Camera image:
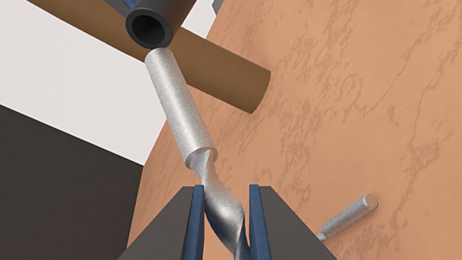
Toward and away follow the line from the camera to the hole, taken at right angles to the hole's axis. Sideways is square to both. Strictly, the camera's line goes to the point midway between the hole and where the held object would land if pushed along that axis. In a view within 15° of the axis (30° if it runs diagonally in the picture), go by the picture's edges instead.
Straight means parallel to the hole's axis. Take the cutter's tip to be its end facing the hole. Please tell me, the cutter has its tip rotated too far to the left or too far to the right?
Too far to the left.
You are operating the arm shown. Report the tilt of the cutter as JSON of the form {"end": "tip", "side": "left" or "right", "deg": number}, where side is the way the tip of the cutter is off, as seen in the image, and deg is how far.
{"end": "tip", "side": "left", "deg": 32}
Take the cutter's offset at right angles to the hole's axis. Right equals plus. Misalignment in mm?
7.1 mm
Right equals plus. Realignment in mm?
-7.1 mm
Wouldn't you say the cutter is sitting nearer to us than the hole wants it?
No
